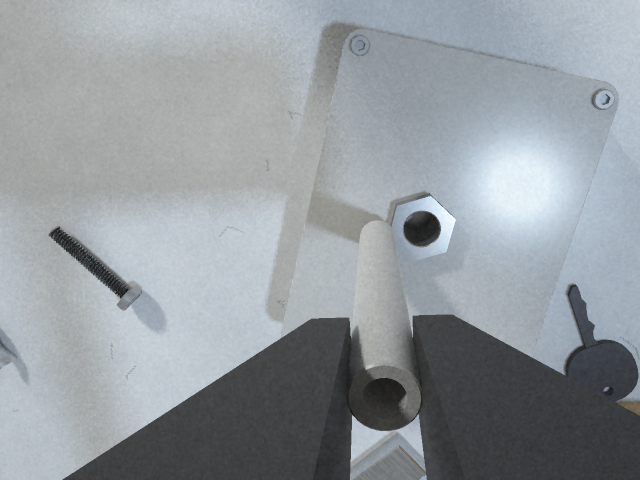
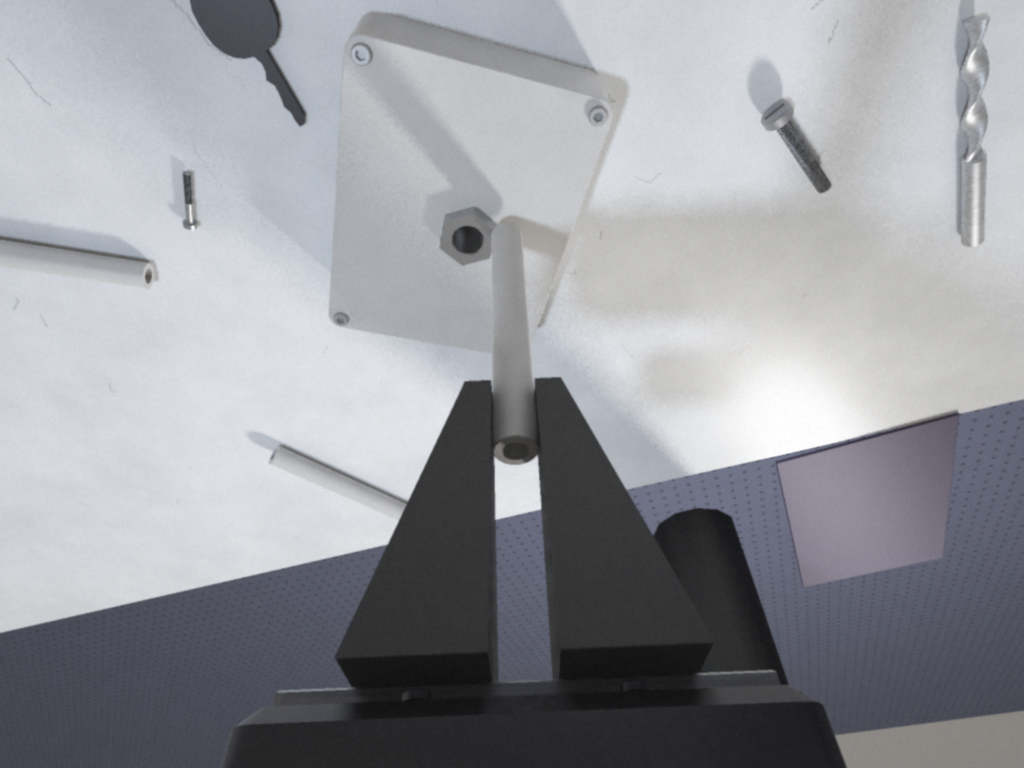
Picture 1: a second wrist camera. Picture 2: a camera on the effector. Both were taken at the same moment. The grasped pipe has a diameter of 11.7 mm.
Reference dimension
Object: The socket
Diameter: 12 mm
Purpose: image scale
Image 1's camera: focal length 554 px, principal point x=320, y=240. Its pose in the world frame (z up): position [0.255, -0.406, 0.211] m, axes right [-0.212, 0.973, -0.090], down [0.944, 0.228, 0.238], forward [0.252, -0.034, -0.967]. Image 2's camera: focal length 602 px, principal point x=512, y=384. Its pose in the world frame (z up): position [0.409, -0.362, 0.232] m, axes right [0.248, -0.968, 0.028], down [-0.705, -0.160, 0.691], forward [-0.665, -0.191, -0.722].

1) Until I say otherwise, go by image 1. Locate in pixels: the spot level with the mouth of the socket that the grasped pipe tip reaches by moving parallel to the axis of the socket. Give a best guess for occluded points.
x=377, y=236
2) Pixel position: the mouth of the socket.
x=421, y=229
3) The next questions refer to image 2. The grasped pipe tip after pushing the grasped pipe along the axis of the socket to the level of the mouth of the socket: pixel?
x=506, y=234
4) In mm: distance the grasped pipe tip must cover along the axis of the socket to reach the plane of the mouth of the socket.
1.3 mm
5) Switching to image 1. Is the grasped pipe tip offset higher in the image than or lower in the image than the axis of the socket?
Lower
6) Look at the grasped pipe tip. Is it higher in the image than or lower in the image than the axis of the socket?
Lower
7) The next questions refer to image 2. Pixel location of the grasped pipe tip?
x=506, y=236
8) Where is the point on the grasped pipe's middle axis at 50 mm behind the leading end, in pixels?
x=510, y=317
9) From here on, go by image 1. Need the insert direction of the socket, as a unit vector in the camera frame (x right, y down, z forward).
[0.09, -0.24, 0.97]
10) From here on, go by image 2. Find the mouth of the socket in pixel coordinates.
x=467, y=240
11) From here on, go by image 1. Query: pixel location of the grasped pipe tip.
x=377, y=237
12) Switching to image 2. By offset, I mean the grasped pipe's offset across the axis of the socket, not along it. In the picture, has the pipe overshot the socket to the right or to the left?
It has overshot to the right.
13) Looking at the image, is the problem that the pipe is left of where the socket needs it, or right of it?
It's right of it.
